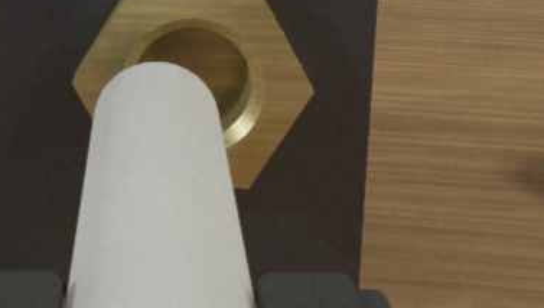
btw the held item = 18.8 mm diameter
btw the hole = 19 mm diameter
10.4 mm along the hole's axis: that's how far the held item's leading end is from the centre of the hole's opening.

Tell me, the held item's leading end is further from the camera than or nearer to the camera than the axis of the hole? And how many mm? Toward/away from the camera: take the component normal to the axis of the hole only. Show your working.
Tip at (156, 122), hole at (192, 88)
Gap along the axis ≈ 10.4 mm
Pushed straight in, it lands at (155, 100)
Its miss has a component of 9.7 px further from the camera
Scale that way ≈ 6.01 px/mm
Offset = 9.7 / 6.01 = 1.6 mm
Answer: 1.6 mm further
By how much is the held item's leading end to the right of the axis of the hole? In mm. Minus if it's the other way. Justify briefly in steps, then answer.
Tip at (156, 122), hole at (192, 88)
Gap along the axis ≈ 10.4 mm
Pushed straight in, it lands at (155, 100)
Its miss has a component of 37.4 px to the left
Scale that way ≈ 6.29 px/mm
Offset = 37.4 / 6.29 = 5.9 mm
Answer: -5.9
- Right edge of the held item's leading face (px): (218, 118)
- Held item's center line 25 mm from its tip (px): (157, 187)
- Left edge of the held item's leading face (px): (94, 125)
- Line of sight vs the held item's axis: 19°
